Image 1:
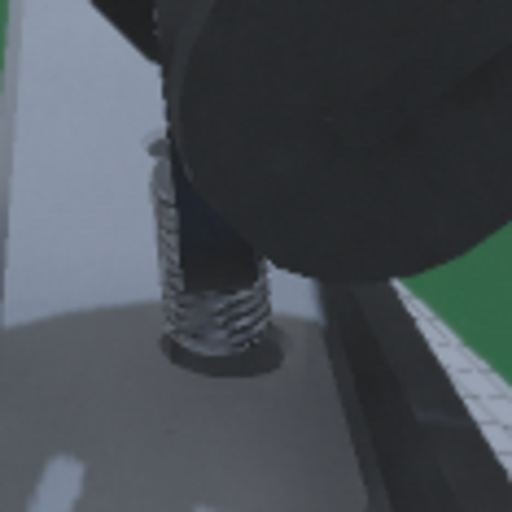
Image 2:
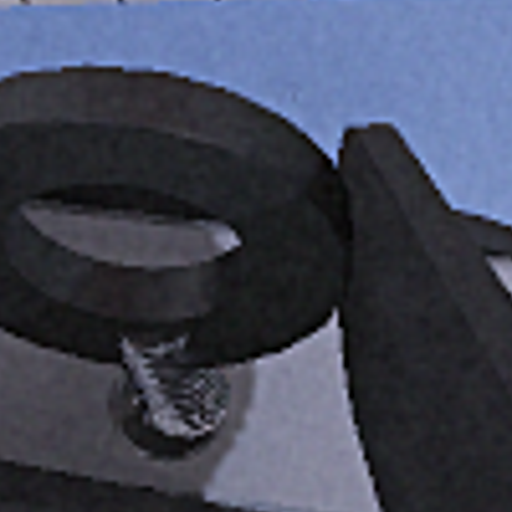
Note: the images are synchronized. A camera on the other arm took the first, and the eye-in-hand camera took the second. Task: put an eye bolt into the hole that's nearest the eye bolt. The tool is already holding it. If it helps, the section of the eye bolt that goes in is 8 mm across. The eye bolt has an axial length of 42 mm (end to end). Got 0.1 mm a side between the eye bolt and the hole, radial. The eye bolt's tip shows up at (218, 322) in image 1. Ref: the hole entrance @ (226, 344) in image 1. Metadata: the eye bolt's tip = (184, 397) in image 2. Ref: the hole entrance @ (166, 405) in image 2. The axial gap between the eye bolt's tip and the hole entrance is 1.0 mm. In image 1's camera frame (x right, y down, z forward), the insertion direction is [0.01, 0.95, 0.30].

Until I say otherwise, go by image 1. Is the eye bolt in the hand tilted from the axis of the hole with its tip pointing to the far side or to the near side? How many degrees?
far side, 13°
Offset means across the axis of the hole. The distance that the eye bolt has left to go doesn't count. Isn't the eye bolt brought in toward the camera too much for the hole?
No
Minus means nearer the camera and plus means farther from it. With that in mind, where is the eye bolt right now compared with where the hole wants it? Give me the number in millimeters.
+1 mm
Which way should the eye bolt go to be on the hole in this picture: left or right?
right
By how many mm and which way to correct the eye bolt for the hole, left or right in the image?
1 mm right
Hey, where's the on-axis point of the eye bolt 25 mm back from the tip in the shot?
(193, 37)
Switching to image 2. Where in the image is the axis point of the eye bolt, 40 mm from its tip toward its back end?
(88, 107)
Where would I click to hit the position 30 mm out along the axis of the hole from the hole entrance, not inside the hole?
(180, 240)
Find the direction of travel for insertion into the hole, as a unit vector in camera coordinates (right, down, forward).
[0.04, 0.63, 0.78]
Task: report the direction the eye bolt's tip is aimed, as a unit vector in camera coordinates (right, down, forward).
[0.24, 0.71, 0.67]
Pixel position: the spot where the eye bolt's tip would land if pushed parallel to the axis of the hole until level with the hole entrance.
(184, 402)
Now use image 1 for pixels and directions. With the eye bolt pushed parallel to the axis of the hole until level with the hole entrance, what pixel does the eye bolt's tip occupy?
(218, 335)
